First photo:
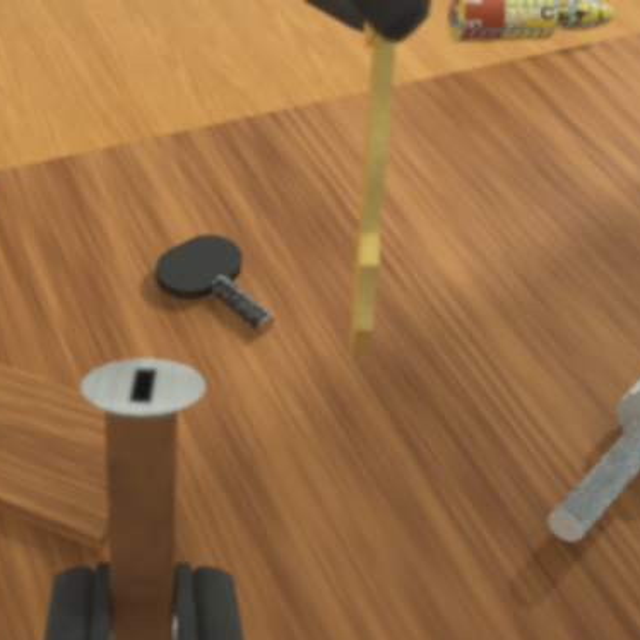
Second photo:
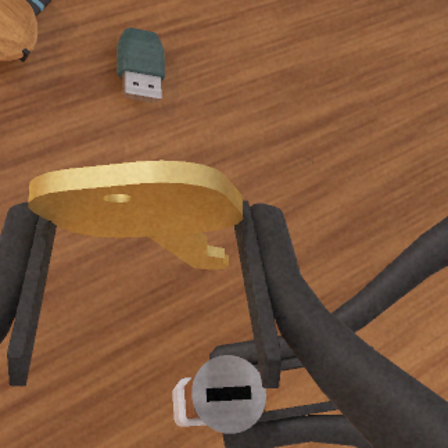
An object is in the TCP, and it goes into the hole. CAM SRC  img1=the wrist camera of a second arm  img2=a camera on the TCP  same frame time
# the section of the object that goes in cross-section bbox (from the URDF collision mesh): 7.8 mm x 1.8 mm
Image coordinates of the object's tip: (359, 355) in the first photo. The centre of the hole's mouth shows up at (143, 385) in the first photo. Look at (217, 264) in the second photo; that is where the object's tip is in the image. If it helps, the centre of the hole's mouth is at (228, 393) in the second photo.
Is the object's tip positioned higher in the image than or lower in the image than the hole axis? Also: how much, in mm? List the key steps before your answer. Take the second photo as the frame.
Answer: Tip at (217, 264), hole at (228, 393)
Gap along the axis ≈ 4.2 mm
Pushed straight in, it lands at (215, 268)
Its miss has a component of 125.0 px toward the top of the picture
Scale that way ≈ 5.38 px/mm
Offset = 125.0 / 5.38 = 23.2 mm
Answer: higher, 23.2 mm
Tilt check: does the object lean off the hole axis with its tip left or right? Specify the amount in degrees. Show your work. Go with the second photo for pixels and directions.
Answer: Tip at (217, 264)
50 mm back along its center line: (129, 196)
If it were straight, that would be at (248, 193)
The difference has a component of 118.2 px left
At about 7.38 px/mm, that's 118.2 / 7.38 = 16.0 mm
Its tail end leans asin(16.0 / 50) = 19° that way, so its tip points right
Answer: right, 19 degrees
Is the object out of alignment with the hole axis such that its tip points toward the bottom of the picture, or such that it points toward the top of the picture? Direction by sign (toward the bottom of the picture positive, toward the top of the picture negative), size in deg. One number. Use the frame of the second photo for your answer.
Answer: 0
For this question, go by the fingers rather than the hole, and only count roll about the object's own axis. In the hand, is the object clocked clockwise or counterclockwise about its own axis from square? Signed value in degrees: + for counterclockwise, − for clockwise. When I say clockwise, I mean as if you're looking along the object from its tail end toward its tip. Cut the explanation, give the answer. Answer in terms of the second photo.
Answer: 0
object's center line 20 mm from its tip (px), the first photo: (374, 164)
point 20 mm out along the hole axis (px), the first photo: (141, 209)
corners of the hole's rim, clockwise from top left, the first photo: (136, 368), (156, 369), (150, 403), (128, 402)
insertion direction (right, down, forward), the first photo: [0.01, 0.88, 0.47]
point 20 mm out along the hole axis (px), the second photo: (240, 388)
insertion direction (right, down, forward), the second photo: [0.00, 0.36, 0.93]
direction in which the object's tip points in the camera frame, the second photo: [0.32, 0.35, 0.88]
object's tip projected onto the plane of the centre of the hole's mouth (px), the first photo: (355, 390)
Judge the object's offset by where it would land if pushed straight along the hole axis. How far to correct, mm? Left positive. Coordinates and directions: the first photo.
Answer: 23.3 mm
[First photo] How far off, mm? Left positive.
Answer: -23.3 mm
